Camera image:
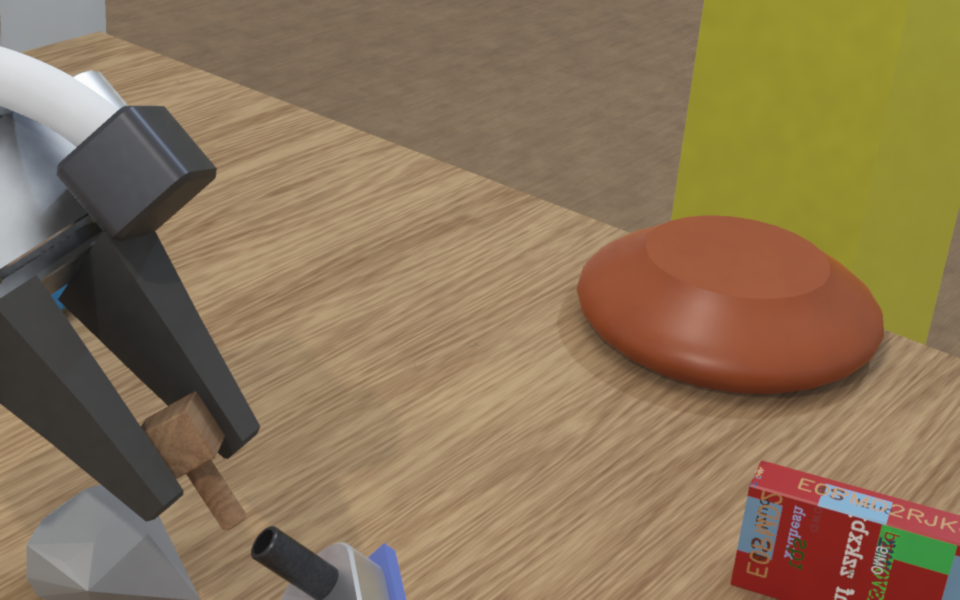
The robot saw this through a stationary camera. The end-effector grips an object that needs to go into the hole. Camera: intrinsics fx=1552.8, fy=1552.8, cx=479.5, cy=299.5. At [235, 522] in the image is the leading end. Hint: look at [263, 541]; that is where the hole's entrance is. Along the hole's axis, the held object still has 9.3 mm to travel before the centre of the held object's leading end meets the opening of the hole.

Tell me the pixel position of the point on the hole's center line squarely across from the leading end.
[235, 523]
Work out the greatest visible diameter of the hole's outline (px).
29 px
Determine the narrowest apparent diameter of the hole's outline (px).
13 px
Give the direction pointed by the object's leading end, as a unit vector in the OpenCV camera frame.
[0.49, 0.84, 0.23]
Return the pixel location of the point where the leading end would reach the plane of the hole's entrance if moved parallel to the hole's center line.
[262, 540]
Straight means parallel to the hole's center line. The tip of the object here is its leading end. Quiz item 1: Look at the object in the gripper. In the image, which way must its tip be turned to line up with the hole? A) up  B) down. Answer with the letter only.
A
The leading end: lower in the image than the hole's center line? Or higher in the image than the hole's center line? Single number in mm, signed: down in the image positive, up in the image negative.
-0.1
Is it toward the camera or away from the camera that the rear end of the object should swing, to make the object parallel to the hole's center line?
toward
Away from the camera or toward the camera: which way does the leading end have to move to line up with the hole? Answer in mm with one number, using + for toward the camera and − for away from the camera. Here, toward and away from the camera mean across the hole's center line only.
0.7
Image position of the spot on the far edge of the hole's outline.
[257, 538]
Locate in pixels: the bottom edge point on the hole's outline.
[254, 554]
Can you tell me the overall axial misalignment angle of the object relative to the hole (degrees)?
23.4°
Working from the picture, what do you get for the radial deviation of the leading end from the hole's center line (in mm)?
0.7 mm
